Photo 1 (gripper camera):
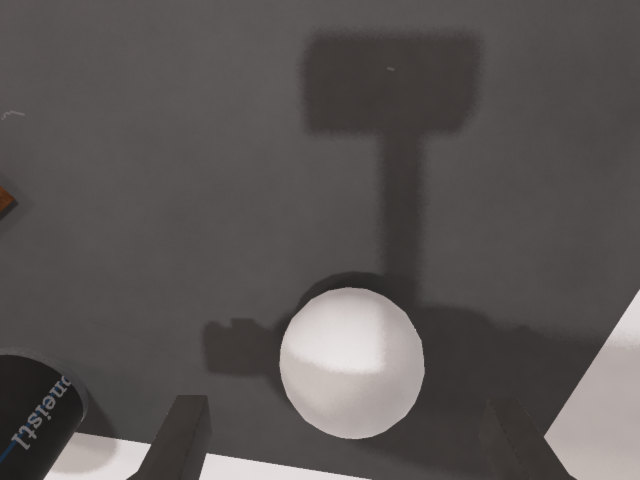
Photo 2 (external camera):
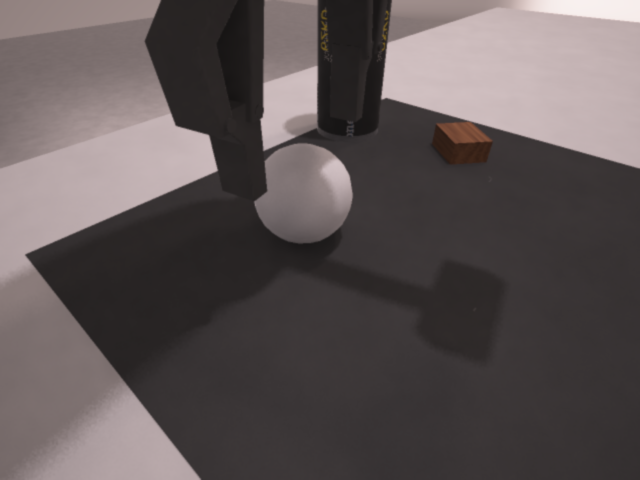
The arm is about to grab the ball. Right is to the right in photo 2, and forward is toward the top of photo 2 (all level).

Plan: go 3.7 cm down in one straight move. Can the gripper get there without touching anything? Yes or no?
Yes
